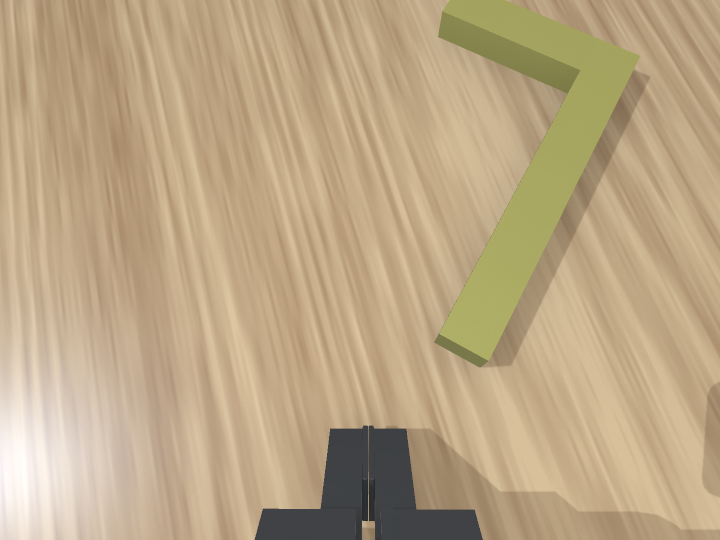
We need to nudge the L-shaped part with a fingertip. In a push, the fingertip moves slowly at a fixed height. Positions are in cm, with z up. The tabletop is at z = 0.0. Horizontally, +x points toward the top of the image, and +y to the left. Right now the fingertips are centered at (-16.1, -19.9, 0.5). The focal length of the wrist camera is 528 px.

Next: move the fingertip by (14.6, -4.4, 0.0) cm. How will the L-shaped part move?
It slides, and turns clockwise by about 10° (seen from above).

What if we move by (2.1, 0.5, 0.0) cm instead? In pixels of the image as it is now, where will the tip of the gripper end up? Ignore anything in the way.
(349, 361)
